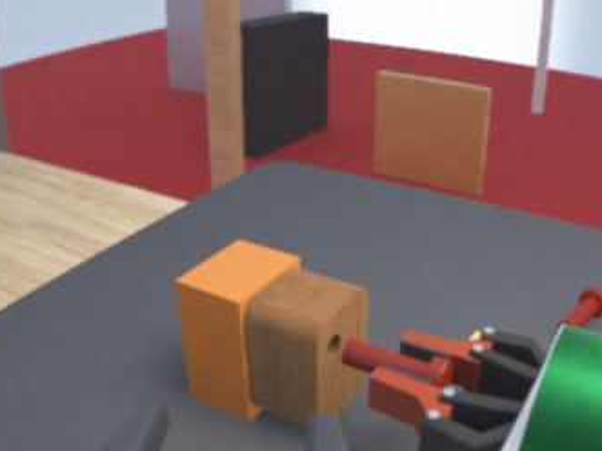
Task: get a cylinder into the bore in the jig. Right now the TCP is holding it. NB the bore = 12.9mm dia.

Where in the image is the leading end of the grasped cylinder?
(347, 351)

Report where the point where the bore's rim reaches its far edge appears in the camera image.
(338, 349)

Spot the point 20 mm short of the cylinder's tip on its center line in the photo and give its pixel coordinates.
(388, 365)

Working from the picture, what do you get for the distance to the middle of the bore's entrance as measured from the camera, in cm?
29.6 cm

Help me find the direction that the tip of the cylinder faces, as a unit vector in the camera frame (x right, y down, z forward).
[-0.88, -0.25, 0.41]

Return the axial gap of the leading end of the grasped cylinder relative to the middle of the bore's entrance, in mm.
7.0

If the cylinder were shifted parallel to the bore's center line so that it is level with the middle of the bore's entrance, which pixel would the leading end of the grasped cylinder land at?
(333, 346)

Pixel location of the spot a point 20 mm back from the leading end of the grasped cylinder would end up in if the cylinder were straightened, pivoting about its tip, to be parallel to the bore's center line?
(388, 365)
